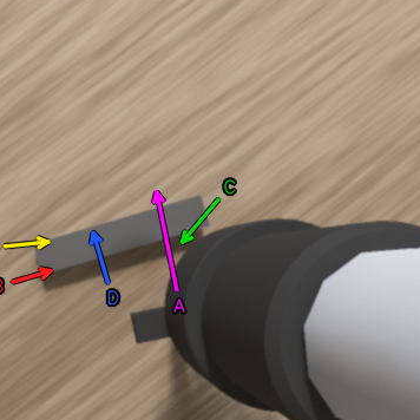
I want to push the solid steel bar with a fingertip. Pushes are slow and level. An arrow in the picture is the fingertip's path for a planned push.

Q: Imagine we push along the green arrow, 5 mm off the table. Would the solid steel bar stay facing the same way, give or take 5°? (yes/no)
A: no
